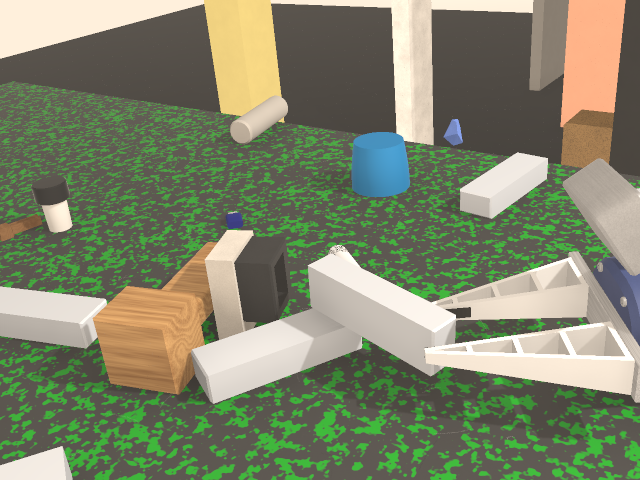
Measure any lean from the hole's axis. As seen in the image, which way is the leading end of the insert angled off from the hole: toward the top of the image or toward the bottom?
top
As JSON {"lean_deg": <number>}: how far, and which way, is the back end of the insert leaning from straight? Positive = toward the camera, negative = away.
{"lean_deg": 29}
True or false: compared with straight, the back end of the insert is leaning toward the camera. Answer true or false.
true
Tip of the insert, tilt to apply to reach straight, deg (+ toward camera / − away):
29°
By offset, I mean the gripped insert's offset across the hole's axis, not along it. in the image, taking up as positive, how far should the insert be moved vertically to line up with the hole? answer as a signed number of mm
-1.6 mm
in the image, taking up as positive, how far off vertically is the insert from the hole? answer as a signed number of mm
+1.6 mm
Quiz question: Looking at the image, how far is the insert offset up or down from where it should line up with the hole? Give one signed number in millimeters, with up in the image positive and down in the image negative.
+1.6 mm
